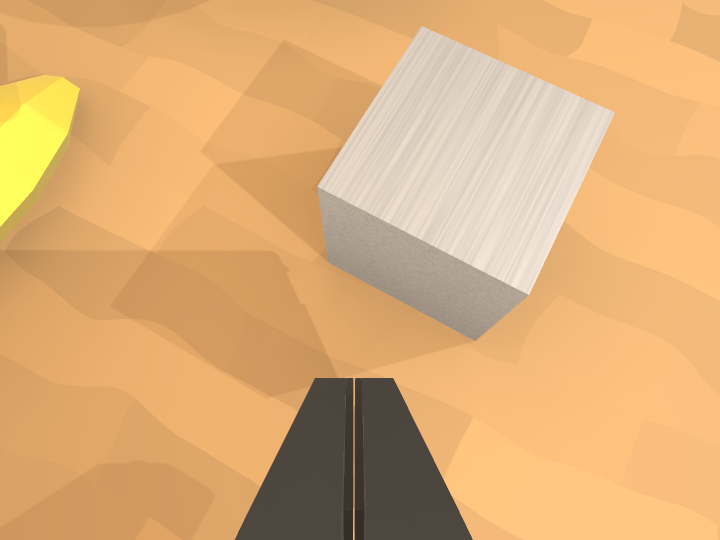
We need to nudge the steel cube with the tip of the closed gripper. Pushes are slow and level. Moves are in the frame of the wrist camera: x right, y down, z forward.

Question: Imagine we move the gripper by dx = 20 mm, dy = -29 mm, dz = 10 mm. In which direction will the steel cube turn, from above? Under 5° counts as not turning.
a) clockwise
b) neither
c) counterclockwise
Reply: c

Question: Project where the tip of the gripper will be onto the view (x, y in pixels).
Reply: (462, 237)
